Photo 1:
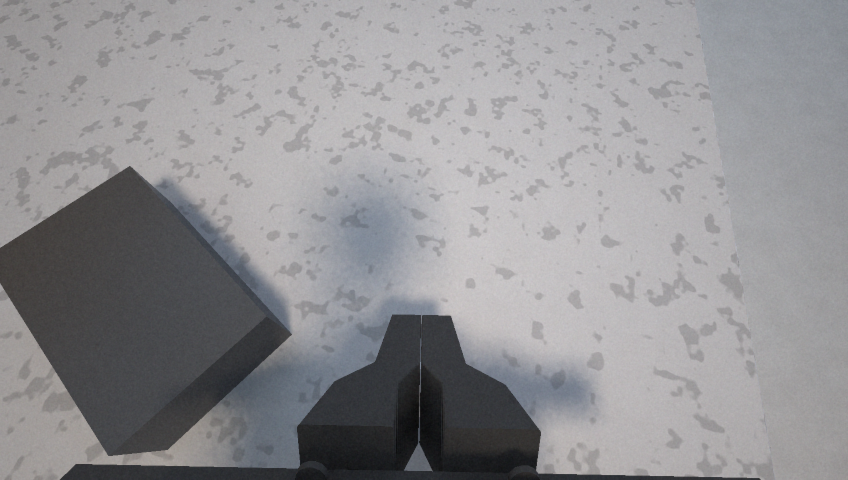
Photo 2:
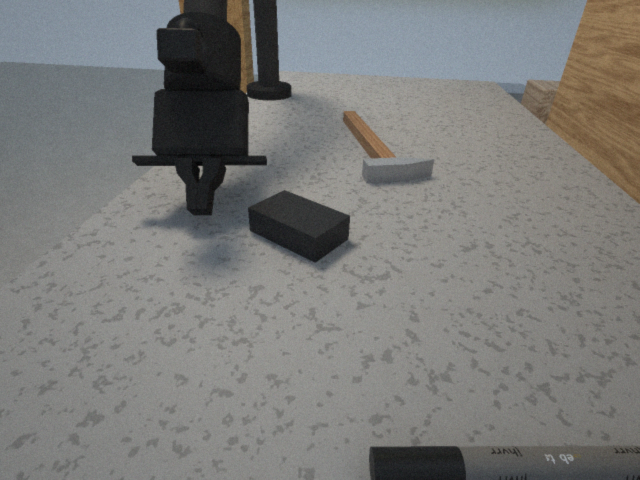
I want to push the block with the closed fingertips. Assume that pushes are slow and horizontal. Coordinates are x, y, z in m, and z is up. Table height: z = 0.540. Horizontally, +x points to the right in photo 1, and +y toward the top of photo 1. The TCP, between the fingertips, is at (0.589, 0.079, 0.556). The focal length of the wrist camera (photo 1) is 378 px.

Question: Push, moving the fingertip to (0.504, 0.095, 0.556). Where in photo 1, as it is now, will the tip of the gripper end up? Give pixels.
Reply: (150, 297)

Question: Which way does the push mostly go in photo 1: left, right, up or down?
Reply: left

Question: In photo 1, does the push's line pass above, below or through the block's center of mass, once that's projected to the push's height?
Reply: Through it

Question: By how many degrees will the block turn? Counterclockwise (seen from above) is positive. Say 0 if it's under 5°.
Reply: 0

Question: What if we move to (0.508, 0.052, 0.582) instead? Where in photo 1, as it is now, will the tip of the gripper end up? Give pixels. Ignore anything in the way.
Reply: (16, 464)

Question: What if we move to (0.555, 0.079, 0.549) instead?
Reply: (312, 354)
